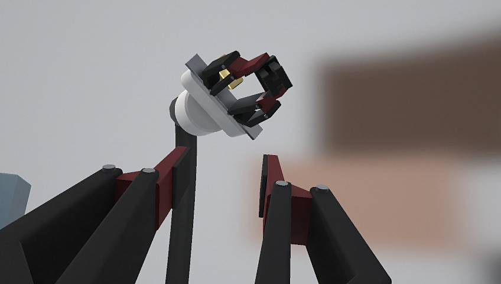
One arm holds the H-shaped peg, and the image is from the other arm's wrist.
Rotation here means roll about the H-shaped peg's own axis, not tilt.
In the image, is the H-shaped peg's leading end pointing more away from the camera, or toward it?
toward

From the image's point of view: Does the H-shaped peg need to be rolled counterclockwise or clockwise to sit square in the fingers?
counterclockwise
